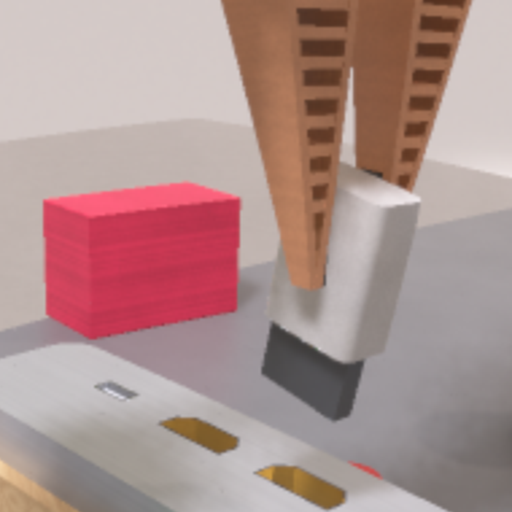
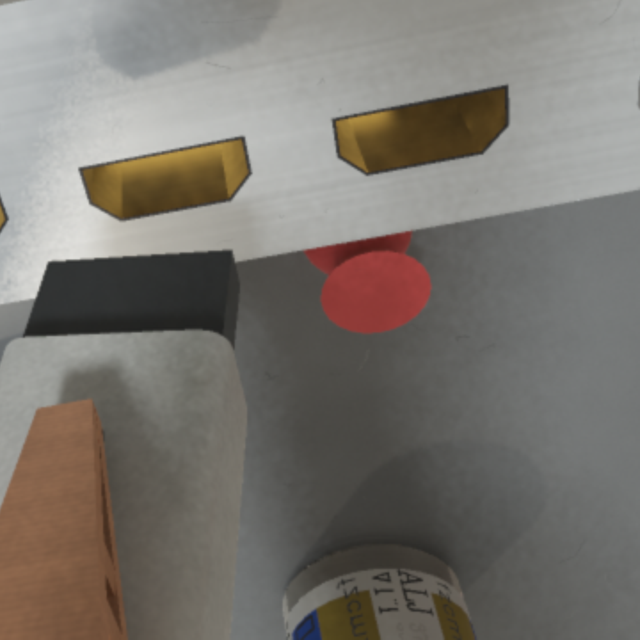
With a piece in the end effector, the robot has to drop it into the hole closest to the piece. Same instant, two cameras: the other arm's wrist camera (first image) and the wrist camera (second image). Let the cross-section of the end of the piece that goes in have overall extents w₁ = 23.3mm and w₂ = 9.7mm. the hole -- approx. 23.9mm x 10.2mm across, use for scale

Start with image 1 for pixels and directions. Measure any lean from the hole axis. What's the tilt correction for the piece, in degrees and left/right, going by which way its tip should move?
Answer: 8° right
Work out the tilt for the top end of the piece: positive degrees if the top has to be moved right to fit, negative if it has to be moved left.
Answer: -8°
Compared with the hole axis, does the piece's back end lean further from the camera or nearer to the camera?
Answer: Nearer
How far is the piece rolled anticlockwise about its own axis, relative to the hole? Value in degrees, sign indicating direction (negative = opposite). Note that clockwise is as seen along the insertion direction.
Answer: 0
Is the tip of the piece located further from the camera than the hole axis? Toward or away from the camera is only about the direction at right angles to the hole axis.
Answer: No
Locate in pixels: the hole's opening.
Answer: (304, 484)
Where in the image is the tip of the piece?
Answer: (310, 393)
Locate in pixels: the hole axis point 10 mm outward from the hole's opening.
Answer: (308, 447)
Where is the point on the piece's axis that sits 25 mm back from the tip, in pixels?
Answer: (333, 294)
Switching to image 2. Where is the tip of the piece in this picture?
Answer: (146, 283)
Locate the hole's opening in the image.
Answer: (168, 182)
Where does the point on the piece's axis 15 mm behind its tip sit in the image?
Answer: (127, 376)
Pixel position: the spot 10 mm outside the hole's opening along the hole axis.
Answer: (171, 224)
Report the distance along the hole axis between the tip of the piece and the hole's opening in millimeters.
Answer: 26.3 mm
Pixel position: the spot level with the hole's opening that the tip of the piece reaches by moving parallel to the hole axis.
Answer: (141, 162)
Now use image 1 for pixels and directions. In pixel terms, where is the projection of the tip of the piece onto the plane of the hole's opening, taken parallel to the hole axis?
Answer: (301, 494)
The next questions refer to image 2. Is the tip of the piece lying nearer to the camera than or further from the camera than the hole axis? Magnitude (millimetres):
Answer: 3.9 mm nearer
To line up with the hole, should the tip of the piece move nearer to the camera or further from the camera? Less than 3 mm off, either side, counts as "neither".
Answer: Further
